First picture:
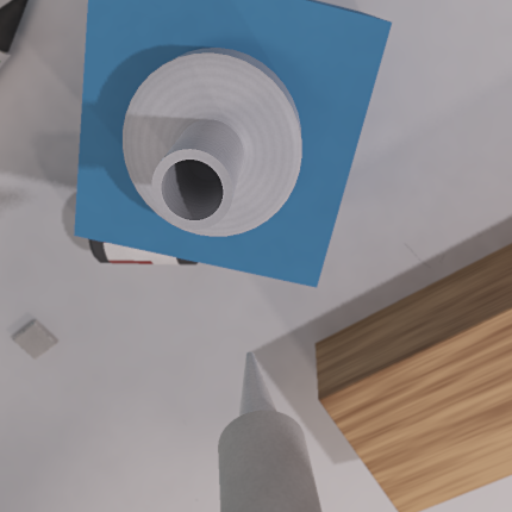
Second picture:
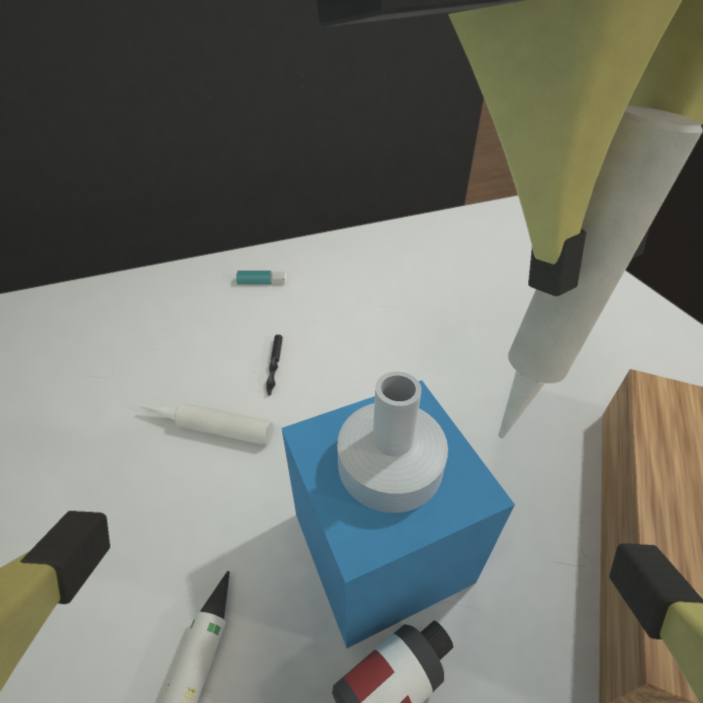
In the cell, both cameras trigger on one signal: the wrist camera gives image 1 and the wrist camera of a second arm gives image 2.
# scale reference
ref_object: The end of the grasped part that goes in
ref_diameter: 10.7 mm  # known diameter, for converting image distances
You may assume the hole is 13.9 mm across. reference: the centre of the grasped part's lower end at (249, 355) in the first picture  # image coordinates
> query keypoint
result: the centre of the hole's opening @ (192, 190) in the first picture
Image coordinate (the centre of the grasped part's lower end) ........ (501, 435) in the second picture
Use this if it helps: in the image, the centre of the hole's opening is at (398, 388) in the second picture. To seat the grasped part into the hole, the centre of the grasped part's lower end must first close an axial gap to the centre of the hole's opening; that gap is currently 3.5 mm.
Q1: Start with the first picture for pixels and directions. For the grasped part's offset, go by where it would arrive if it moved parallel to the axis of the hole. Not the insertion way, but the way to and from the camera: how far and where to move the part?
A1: 36.3 mm closer to the camera

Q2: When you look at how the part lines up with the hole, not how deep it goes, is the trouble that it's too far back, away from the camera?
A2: Yes

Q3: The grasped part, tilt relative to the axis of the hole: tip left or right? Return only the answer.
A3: left
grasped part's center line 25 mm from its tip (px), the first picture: (258, 416)
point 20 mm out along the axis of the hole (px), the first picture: (177, 220)
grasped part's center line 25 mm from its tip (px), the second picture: (526, 385)
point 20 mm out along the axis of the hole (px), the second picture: (402, 351)
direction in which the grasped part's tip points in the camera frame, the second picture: [-0.12, 0.76, 0.63]
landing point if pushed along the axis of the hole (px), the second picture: (499, 441)
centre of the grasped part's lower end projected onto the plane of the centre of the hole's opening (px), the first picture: (250, 348)
